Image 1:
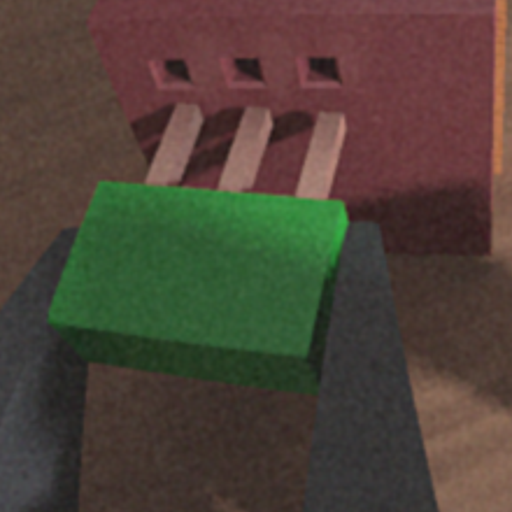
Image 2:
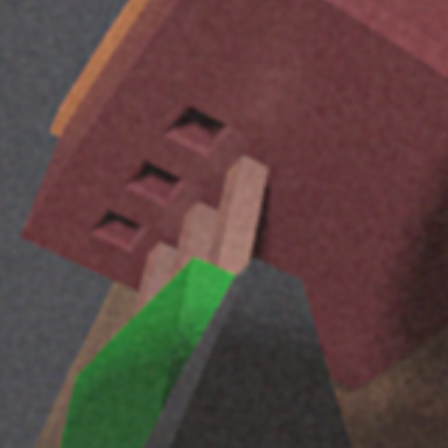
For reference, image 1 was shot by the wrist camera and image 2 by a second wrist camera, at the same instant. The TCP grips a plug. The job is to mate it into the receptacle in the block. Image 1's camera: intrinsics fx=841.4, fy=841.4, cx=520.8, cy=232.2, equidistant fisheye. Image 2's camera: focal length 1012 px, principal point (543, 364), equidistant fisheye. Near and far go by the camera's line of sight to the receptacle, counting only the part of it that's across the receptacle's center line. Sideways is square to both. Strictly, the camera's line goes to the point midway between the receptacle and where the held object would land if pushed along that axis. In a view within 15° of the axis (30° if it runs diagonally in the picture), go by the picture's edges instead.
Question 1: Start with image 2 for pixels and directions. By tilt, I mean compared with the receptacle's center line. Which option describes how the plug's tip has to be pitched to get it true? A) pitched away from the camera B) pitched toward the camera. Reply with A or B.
A
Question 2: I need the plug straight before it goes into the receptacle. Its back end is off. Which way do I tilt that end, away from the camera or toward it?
Toward the camera.
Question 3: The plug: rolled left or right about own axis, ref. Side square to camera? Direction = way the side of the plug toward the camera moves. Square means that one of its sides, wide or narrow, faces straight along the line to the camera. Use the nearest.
right
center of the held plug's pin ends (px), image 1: (259, 115)
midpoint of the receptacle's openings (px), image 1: (243, 73)
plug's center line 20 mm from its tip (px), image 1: (223, 222)
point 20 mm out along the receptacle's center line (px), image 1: (212, 175)
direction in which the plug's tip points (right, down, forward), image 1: [0.08, -0.84, 0.54]
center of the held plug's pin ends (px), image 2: (203, 213)
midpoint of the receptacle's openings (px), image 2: (155, 184)
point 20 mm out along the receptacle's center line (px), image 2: (118, 308)
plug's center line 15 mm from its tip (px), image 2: (180, 313)
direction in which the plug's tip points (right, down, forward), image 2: [0.01, -0.88, 0.48]
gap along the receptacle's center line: 2.3 mm
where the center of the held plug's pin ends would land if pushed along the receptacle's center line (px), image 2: (207, 200)
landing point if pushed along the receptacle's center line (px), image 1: (262, 104)
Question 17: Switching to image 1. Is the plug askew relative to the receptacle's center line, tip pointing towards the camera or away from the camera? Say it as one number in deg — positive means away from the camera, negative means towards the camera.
-4
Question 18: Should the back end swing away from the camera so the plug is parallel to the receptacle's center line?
no
